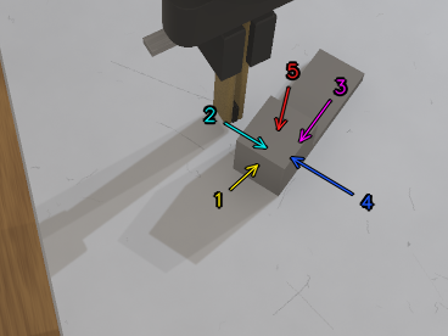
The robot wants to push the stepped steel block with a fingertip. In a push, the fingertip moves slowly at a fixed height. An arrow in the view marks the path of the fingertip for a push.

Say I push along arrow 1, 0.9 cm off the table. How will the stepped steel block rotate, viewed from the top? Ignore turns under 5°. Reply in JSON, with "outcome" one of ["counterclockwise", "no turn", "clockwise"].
{"outcome": "no turn"}
